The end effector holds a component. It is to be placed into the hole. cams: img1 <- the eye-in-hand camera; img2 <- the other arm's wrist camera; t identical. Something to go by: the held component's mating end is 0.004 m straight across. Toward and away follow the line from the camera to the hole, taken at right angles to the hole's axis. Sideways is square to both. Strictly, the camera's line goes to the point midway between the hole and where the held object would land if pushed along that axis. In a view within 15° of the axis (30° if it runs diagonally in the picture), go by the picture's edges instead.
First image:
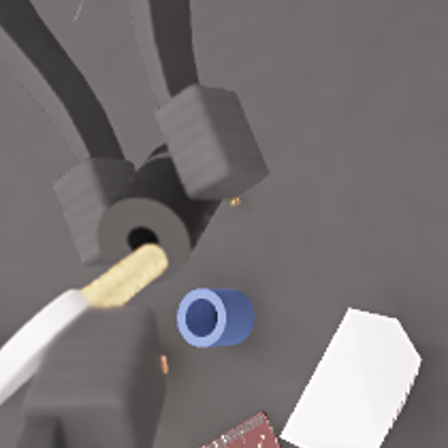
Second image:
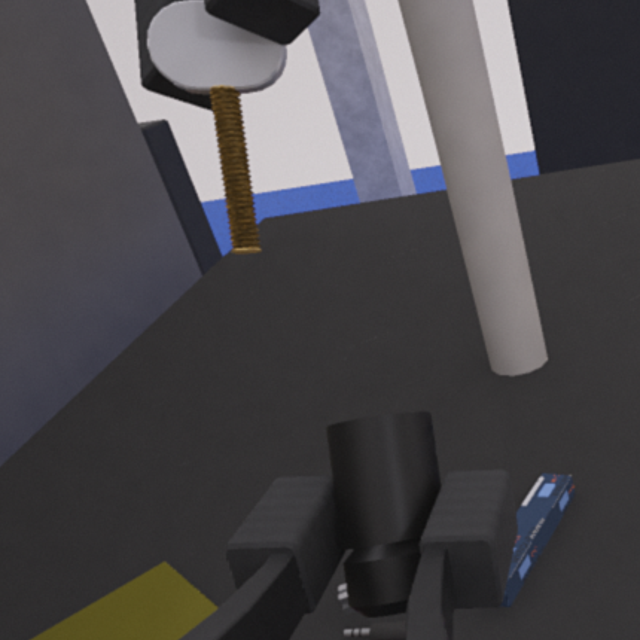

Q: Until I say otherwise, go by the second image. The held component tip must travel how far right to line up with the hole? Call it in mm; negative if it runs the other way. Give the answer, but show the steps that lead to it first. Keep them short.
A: Tip at (246, 252), hole at (379, 420)
Gap along the axis ≈ 27.0 mm
Pushed straight in, it lands at (269, 437)
Its miss has a component of 111.8 px left
Scale that way ≈ 7.63 px/mm
Offset = 111.8 / 7.63 = 14.7 mm
=> 14.7
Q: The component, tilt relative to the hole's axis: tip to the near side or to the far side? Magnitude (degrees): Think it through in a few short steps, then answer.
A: Tip at (246, 252)
30 mm back along its center line: (217, 38)
If it were straight, that would be at (223, 56)
The difference has a component of 22.8 px to the near side
At about 3.9 px/mm, that's 22.8 / 3.9 = 5.8 mm
Its rear end leans asin(5.8 / 30) = 11° that way, so its tip points to the far side
=> 11° to the far side
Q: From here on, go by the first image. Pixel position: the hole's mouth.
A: (143, 241)
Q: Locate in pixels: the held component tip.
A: (152, 259)
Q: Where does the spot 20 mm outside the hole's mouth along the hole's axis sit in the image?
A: (100, 305)
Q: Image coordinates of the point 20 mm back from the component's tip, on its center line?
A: (69, 321)
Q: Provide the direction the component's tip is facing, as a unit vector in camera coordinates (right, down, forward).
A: [0.25, -0.30, 0.92]
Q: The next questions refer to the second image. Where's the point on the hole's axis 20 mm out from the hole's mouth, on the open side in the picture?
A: (361, 286)
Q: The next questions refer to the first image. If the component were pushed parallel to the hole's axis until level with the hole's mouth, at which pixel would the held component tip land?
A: (204, 177)
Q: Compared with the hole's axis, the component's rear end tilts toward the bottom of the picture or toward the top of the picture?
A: Up
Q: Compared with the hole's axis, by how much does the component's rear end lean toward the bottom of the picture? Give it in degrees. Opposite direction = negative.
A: -6
